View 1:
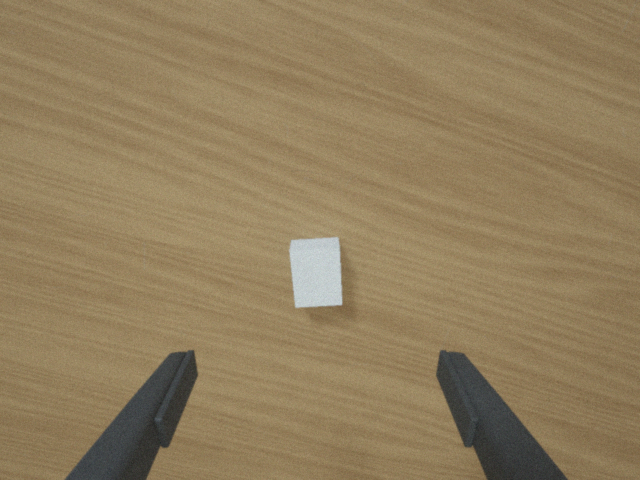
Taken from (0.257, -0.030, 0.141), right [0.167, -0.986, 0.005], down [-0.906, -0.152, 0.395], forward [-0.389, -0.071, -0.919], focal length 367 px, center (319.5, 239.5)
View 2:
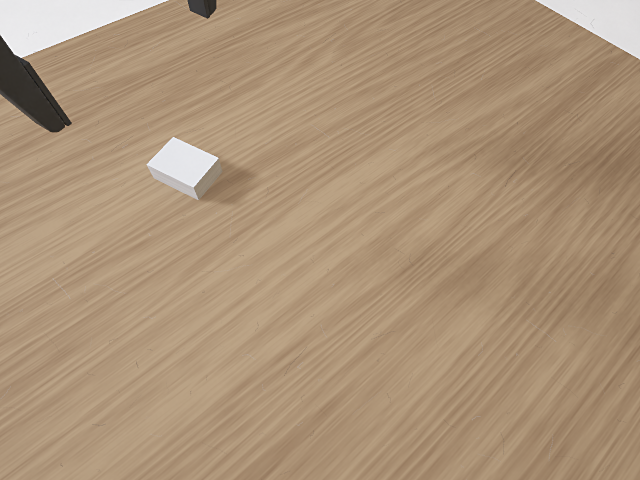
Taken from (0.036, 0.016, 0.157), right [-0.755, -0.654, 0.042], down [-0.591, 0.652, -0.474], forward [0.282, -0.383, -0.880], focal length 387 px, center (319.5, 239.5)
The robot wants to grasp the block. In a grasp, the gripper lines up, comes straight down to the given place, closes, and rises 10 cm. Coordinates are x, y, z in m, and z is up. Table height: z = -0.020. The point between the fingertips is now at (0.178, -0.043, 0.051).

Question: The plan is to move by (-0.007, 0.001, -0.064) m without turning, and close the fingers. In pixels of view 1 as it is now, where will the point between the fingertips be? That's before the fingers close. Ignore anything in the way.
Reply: (312, 279)

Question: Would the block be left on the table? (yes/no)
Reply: no

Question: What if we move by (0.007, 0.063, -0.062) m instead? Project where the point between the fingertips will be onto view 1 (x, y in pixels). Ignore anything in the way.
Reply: (182, 233)

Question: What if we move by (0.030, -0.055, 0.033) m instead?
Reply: (603, 394)
